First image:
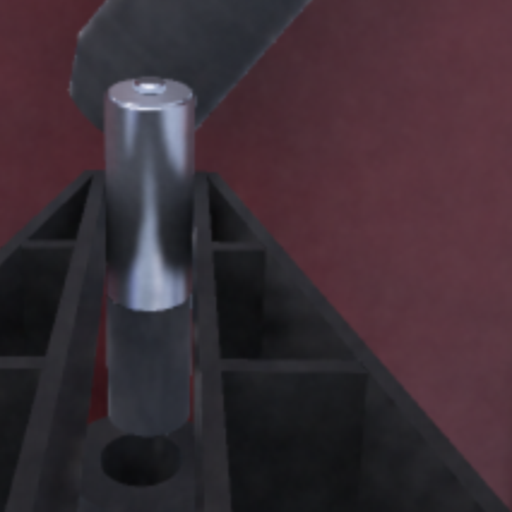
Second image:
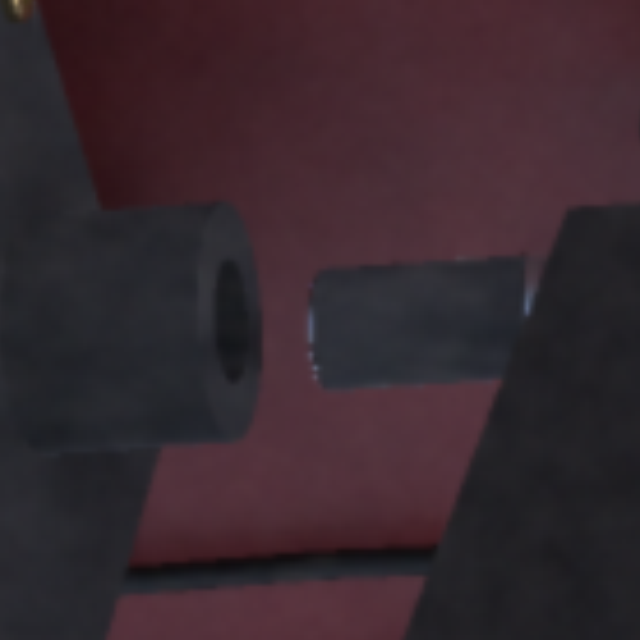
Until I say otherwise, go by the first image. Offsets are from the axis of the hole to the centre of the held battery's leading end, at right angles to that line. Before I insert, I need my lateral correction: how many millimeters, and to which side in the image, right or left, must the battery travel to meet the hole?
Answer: 1.0 mm, left
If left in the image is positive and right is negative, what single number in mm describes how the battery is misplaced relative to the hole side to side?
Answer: -1.0 mm
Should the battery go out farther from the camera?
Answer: Yes
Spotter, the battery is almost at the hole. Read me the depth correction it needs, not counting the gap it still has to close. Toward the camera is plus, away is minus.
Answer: -0.9 mm
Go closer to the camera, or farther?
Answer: Farther.
